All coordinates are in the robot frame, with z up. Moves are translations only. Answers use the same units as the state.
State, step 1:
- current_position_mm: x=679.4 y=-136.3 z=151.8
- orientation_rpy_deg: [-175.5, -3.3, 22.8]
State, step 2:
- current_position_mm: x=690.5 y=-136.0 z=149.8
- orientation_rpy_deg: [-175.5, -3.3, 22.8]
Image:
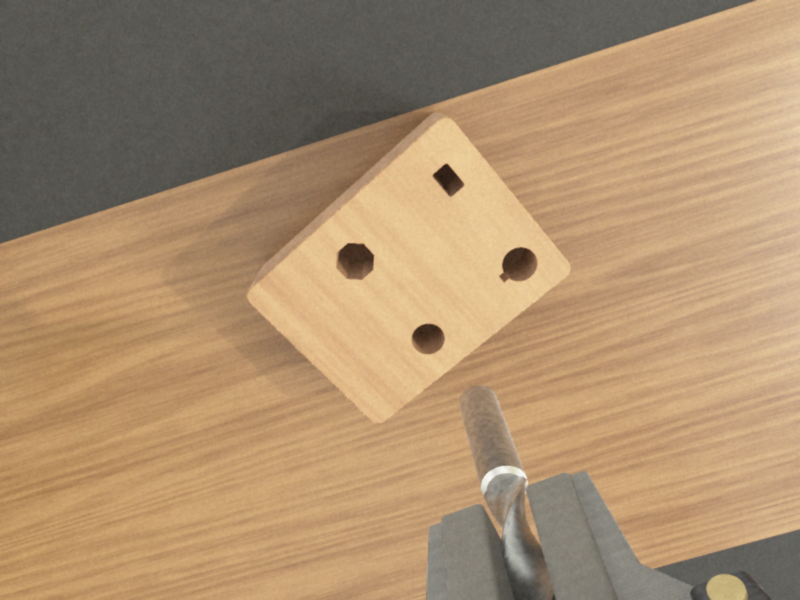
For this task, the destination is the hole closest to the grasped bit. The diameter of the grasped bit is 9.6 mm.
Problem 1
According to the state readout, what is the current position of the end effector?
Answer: x=690.5 y=-136.0 z=149.8
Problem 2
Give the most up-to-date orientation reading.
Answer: [-175.5, -3.3, 22.8]
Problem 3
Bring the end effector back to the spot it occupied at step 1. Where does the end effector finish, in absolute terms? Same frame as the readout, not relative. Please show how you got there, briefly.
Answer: Now at x=690.5 y=-136.0 z=149.8
Move by x=-11.1 y=-0.3 z=2.0
x: 690.5 - 11.1 = 679.4
y: -136.0 - 0.3 = -136.3
z: 149.8 + 2.0 = 151.8
Answer: x=679.4 y=-136.3 z=151.8
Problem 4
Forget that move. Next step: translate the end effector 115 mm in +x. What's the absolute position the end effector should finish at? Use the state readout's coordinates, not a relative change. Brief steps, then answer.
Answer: Now at x=690.5 y=-136.0 z=149.8
Move by x=115.0 y=0.0 z=0.0
x: 690.5 + 115.0 = 805.5
y: -136.0 + 0.0 = -136.0
z: 149.8 + 0.0 = 149.8
Answer: x=805.5 y=-136.0 z=149.8
